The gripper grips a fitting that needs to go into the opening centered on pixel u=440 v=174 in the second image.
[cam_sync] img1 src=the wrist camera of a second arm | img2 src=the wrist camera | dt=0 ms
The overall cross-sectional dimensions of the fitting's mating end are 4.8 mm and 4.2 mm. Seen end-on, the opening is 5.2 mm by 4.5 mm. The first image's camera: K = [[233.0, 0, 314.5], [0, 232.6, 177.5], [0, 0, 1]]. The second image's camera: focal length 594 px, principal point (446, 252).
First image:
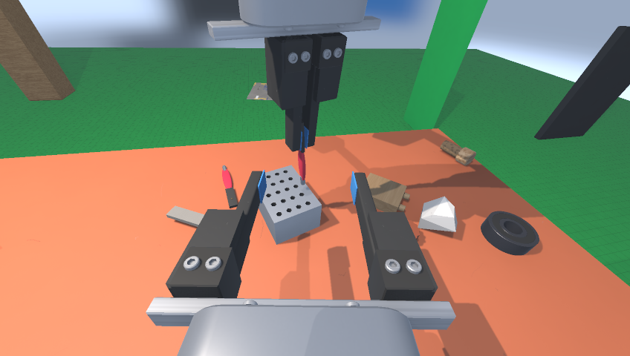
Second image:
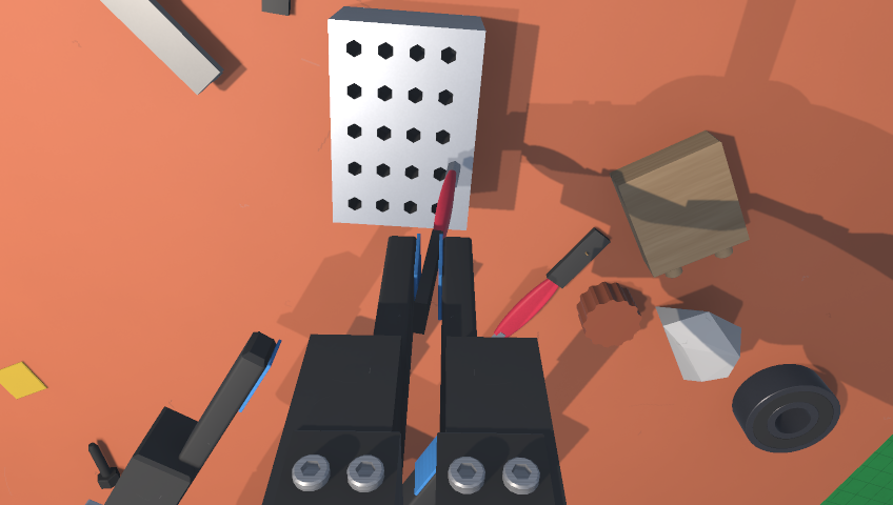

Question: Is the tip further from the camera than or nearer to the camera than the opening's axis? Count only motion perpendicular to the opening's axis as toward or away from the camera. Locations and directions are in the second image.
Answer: nearer
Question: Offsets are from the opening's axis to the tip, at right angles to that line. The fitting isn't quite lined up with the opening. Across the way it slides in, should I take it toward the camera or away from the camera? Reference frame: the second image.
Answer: away
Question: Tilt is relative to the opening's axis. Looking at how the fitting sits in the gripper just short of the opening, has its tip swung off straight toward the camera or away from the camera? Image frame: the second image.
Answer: Its tip has swung 6° toward the camera.
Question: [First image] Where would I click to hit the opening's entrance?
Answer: (301, 194)
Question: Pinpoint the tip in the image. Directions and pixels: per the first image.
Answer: (302, 183)
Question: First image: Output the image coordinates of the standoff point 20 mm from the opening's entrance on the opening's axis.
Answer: (301, 179)
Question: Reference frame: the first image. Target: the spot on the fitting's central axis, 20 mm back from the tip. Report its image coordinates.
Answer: (302, 170)
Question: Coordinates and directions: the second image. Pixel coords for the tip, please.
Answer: (454, 166)
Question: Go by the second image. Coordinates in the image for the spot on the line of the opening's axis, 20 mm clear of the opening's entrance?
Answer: (439, 197)
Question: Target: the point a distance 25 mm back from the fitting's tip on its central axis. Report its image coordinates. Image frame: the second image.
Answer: (445, 204)
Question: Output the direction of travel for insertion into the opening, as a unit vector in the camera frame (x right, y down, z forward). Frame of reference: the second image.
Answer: [0.00, -0.48, 0.87]
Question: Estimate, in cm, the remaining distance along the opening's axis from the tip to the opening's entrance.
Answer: 0.82 cm
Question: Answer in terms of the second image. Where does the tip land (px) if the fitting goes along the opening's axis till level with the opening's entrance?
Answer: (454, 158)
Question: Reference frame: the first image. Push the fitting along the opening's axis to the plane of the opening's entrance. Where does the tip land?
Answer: (302, 189)
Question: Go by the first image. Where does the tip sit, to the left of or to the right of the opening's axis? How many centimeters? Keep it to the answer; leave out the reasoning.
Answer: 0.10 cm right
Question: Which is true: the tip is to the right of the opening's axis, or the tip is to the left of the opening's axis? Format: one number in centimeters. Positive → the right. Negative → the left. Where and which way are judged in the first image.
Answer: 0.10
